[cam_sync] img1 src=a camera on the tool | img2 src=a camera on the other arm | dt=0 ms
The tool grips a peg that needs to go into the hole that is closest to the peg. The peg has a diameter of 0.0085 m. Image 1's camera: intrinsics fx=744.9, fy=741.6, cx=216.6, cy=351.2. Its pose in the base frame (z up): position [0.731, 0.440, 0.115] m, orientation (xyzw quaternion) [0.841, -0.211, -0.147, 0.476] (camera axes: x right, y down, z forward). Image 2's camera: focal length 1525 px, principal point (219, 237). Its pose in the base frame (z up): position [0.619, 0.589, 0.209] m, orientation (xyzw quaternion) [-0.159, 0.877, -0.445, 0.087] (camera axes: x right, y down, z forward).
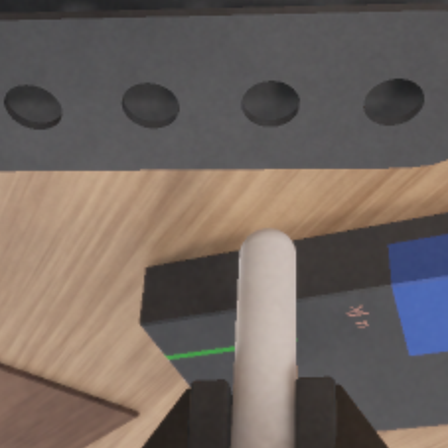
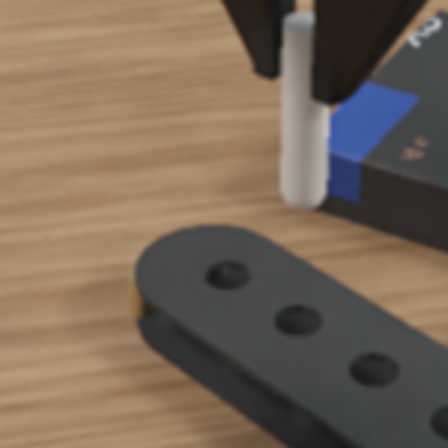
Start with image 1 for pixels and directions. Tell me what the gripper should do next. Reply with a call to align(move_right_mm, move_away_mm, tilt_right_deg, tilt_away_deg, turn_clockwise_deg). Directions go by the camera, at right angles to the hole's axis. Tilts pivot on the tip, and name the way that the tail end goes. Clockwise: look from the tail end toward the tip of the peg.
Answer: align(0.1, -0.5, 0, 0, 0)
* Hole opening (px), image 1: (270, 104)
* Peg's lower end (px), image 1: (268, 234)
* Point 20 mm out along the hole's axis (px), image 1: (269, 192)
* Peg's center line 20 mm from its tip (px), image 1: (265, 346)
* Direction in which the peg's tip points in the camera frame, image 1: [0.05, -0.86, 0.51]
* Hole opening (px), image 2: (298, 320)
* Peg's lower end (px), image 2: (303, 205)
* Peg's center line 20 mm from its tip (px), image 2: (305, 116)
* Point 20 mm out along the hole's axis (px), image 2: (300, 240)
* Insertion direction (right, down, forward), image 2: [0.01, 0.81, 0.59]
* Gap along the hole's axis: 28 mm
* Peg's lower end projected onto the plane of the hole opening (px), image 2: (300, 319)
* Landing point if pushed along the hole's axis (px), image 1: (270, 106)

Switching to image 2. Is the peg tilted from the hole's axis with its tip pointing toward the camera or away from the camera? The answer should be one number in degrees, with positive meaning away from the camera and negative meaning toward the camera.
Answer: +0.6
